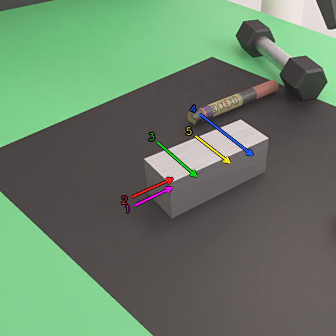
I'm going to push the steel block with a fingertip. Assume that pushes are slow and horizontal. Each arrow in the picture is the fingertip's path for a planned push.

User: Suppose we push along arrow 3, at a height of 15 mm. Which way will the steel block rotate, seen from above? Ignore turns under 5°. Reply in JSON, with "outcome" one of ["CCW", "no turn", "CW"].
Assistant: {"outcome": "CCW"}
